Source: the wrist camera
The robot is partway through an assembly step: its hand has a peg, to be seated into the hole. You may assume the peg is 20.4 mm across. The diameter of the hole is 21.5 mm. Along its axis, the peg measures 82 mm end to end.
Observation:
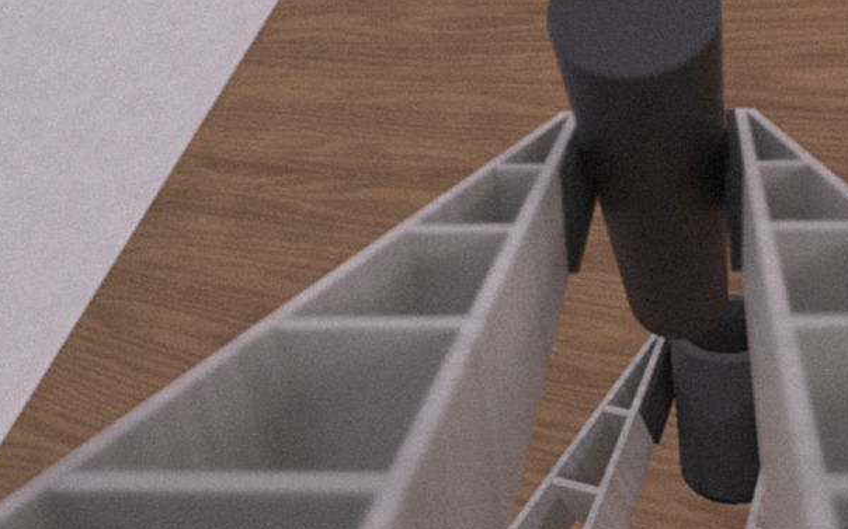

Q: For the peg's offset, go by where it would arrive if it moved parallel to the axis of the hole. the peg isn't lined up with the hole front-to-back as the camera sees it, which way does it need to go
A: back, away from the camera
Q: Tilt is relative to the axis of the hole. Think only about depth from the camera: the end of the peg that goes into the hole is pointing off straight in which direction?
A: Away from the camera
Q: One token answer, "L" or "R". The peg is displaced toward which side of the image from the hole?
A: L
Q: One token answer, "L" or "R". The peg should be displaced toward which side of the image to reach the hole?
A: R
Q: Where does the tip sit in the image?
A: (677, 291)
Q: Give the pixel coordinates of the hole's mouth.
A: (727, 325)
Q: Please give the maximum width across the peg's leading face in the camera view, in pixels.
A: 101
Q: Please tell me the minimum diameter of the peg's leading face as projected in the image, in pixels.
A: 94
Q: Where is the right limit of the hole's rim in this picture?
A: (773, 323)
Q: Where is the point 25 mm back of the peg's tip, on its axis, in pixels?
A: (668, 234)
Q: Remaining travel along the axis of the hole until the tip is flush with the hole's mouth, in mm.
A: 23 mm
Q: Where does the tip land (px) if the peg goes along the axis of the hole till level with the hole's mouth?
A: (684, 384)
